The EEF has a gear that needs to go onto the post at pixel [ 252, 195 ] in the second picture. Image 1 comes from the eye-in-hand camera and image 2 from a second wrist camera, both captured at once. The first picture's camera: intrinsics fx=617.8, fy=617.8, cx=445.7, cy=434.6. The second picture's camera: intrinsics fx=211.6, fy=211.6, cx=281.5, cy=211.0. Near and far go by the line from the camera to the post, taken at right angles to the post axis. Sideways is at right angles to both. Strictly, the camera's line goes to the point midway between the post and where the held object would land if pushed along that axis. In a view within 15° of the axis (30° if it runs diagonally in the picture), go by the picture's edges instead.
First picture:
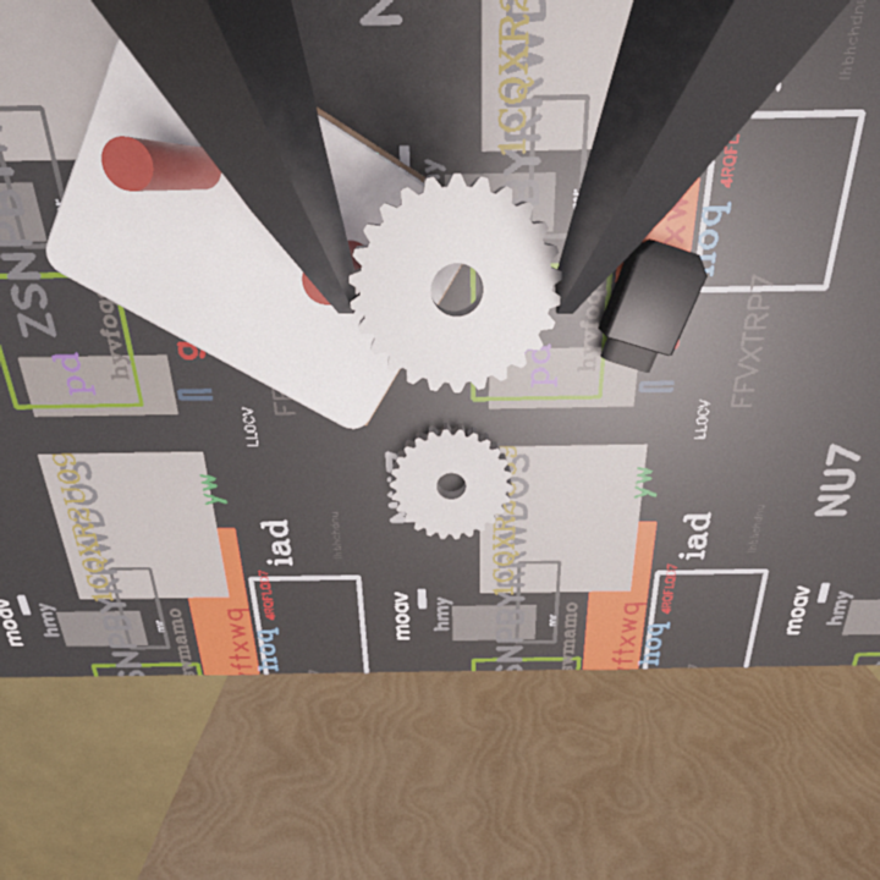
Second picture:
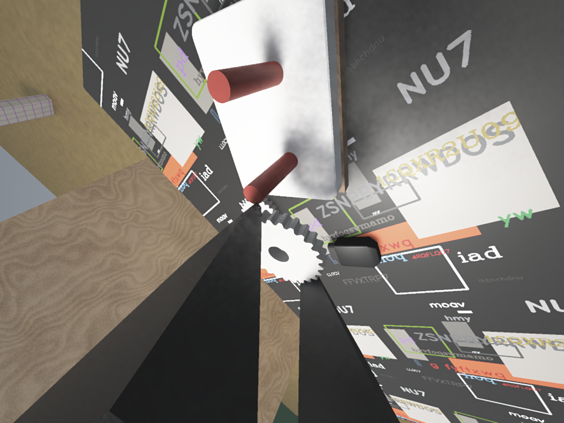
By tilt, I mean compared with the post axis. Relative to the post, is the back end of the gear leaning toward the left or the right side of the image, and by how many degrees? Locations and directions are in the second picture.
Toward the right side, 4 degrees
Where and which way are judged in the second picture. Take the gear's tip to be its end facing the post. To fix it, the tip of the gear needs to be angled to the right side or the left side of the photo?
It needs to be angled to the right side.
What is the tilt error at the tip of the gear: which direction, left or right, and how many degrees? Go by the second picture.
Left, 4°
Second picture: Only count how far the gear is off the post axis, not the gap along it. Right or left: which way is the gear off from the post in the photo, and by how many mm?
Right, 31.5 mm
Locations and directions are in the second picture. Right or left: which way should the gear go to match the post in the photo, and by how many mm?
Left, 31.5 mm
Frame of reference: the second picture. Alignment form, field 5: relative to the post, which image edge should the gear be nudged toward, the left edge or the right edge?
Left edge
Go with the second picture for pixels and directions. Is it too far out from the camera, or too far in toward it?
Too far out from the camera, 8.9 mm.
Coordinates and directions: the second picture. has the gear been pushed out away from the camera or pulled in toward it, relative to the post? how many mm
pushed out away from the camera, 8.9 mm
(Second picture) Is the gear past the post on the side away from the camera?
Yes
